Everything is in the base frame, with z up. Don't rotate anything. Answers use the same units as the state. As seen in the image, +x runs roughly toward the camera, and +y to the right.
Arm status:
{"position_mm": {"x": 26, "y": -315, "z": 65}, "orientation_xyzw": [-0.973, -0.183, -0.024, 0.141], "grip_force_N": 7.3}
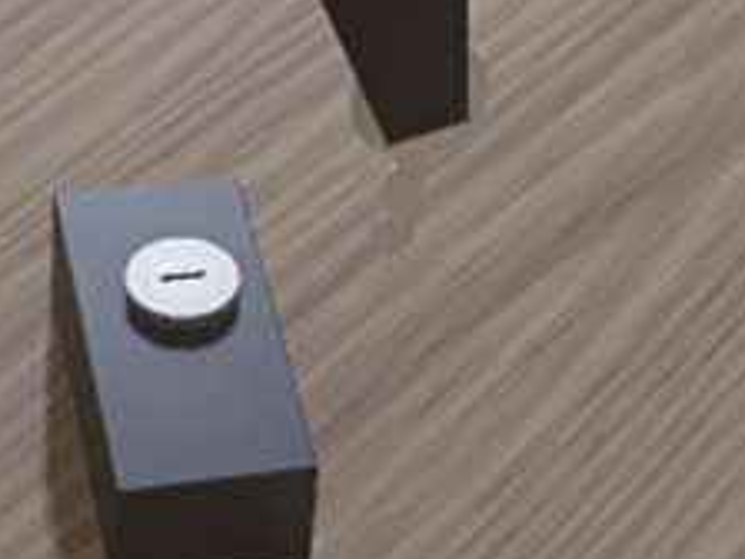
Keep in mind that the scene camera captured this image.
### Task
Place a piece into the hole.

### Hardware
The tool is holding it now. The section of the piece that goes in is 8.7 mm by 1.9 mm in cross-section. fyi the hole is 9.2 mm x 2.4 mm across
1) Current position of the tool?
{"x": 26, "y": -315, "z": 65}

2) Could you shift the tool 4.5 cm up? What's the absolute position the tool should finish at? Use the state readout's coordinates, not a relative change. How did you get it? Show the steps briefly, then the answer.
Now at {"x": 26, "y": -315, "z": 65}
Move by {"x": 0, "y": 0, "z": 45}
x: 26 + 0 = 26
y: -315 + 0 = -315
z: 65 + 45 = 110
Answer: {"x": 26, "y": -315, "z": 110}

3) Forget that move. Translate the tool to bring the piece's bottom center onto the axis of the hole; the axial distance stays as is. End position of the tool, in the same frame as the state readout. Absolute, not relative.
{"x": 36, "y": -353, "z": 65}
